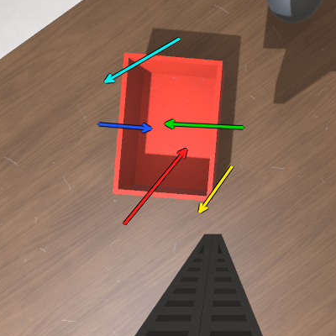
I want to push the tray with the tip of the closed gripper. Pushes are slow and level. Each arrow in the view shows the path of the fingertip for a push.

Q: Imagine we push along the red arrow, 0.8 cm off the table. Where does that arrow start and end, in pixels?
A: From [124, 223] to [185, 149]

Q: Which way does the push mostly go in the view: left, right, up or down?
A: up

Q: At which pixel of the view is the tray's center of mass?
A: [174, 130]

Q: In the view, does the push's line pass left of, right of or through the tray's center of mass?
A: Right of it

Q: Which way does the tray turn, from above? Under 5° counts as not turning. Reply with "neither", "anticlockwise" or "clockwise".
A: anticlockwise
